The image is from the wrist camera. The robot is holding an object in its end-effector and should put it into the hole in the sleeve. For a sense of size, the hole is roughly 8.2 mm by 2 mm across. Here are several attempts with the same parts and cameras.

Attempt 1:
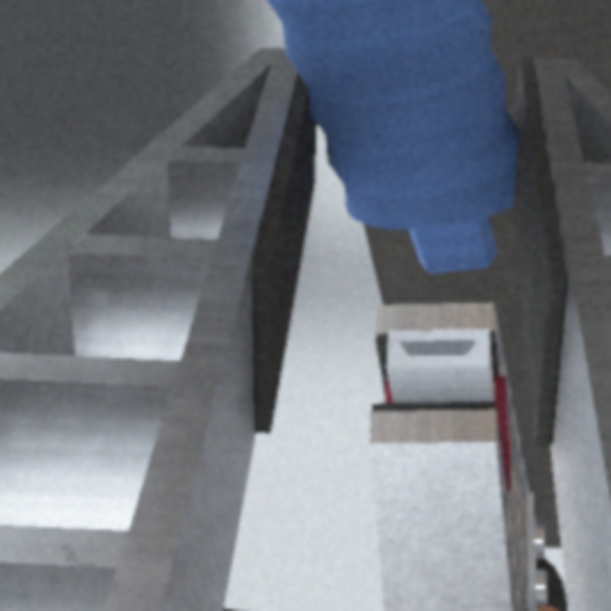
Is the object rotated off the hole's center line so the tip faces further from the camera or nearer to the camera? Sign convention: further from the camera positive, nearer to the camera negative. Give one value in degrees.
-2.0
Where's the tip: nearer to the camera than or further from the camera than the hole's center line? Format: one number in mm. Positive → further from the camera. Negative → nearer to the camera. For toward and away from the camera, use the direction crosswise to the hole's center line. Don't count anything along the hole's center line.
-1.6
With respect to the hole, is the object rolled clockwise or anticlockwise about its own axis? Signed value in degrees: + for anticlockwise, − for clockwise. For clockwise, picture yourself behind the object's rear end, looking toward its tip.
0.0
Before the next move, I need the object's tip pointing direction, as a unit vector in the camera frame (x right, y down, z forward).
[0.23, 0.70, 0.67]
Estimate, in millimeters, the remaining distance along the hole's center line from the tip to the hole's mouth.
16.2 mm

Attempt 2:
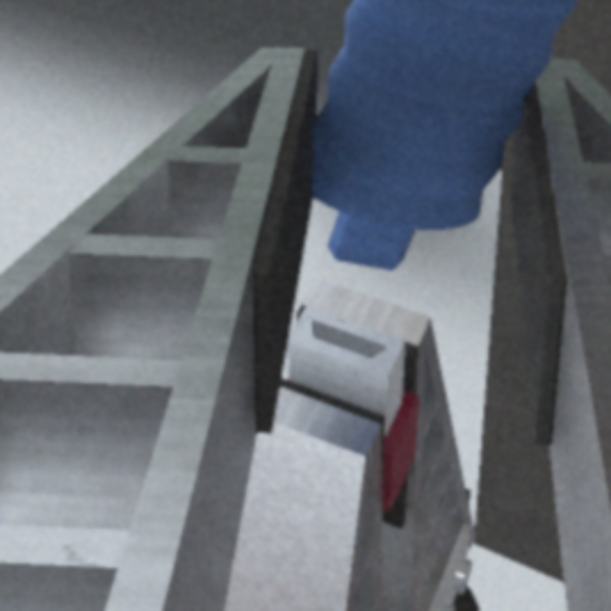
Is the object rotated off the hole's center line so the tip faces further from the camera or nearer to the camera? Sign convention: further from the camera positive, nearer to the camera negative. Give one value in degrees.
-0.3
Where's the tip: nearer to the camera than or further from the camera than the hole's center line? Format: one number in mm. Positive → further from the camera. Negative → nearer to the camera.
4.3
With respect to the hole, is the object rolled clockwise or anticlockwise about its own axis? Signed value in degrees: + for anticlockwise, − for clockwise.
19.8
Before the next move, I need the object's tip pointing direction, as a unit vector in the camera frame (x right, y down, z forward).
[-0.24, 0.68, 0.69]
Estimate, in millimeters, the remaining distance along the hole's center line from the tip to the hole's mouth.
7.7 mm

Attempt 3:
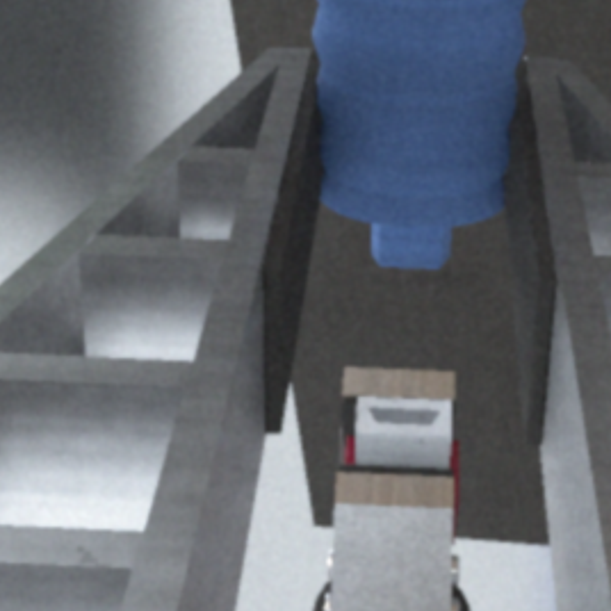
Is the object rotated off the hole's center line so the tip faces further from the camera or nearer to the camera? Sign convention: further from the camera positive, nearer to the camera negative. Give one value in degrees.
0.0
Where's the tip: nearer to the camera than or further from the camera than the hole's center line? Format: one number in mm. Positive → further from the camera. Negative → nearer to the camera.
0.0
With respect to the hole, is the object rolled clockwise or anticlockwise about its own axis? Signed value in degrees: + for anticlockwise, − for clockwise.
0.0
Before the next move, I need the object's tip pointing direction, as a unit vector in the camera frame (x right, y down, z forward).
[-0.01, 0.69, 0.73]
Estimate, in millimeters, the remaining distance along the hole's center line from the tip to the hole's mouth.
29.6 mm

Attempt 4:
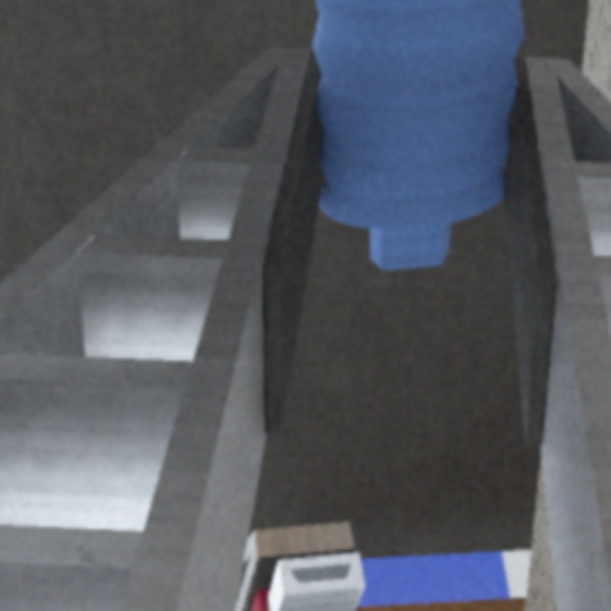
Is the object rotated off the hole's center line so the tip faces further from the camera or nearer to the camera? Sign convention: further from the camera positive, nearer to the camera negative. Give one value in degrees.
3.2
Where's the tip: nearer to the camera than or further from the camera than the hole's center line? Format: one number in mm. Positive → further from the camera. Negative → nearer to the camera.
1.5
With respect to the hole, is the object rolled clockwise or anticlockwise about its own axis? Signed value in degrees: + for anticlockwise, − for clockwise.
-2.5
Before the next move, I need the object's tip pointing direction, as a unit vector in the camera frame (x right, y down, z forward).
[-0.01, 0.69, 0.73]
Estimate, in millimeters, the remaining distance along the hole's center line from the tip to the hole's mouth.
65.9 mm

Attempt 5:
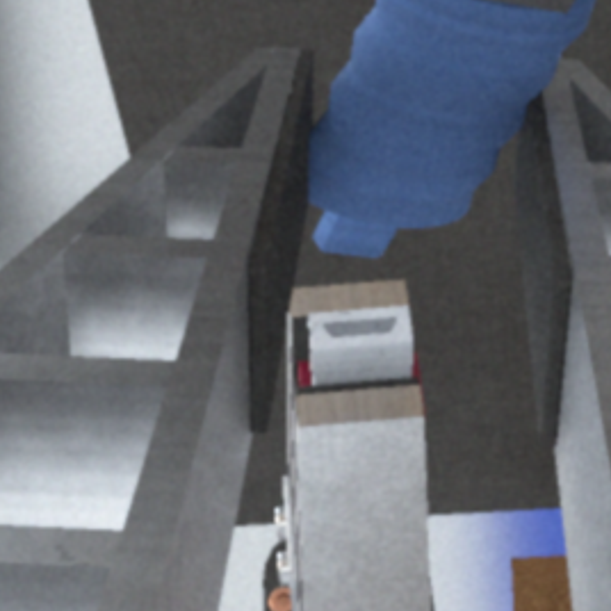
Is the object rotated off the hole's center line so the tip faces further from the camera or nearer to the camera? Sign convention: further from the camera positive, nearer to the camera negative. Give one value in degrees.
4.8
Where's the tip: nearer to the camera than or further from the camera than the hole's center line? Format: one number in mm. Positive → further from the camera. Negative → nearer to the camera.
-0.9
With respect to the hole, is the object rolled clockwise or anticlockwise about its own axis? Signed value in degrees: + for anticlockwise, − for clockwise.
-2.0
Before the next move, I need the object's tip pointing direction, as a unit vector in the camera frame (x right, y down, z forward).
[-0.31, 0.60, 0.74]
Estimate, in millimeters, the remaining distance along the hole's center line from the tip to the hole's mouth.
15.4 mm

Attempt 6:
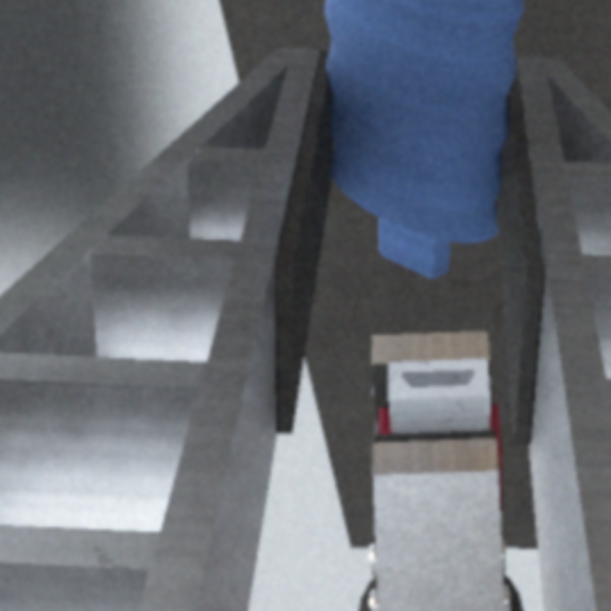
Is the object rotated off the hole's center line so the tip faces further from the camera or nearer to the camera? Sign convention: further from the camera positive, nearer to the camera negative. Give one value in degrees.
1.0
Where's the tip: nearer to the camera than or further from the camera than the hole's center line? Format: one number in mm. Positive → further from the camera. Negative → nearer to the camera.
0.7
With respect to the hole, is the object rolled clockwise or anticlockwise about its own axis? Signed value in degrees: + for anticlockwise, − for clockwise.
-30.8
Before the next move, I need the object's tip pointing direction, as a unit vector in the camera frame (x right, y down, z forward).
[-0.01, 0.69, 0.73]
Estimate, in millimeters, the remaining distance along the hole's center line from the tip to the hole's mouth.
20.1 mm

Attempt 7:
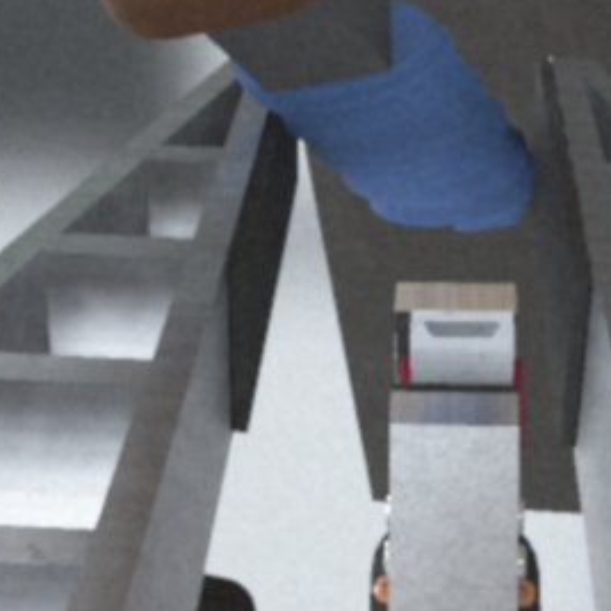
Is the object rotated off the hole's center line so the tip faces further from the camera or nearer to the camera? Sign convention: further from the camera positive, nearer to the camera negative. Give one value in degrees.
18.3
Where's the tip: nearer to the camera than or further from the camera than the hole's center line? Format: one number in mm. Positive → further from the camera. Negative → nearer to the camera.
4.7
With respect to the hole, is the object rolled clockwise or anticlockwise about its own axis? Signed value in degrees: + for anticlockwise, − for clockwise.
0.0
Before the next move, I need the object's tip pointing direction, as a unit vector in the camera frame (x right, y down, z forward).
[0.36, 0.40, 0.84]
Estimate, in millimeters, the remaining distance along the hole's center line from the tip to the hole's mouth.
12.8 mm

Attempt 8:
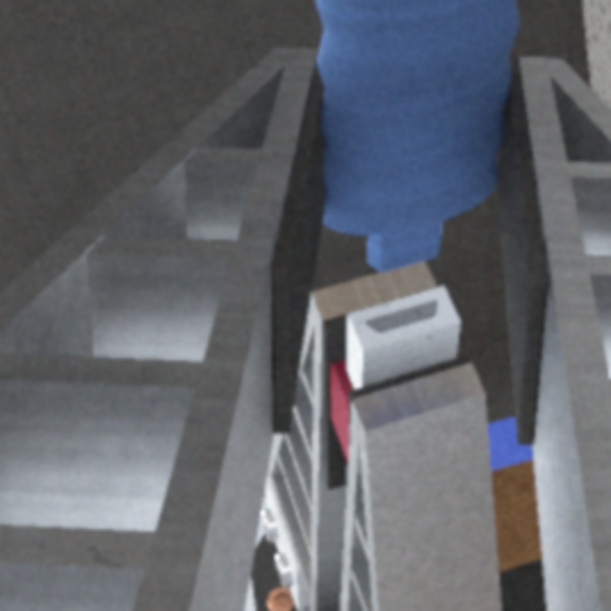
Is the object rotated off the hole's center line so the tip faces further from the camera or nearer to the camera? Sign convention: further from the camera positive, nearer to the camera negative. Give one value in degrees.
-0.4
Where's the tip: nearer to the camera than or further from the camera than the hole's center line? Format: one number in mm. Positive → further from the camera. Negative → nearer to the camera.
-0.1
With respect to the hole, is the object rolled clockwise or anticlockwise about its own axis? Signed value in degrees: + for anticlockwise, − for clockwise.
0.0
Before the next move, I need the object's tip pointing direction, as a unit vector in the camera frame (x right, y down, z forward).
[-0.03, 0.67, 0.74]
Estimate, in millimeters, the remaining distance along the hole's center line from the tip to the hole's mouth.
10.7 mm
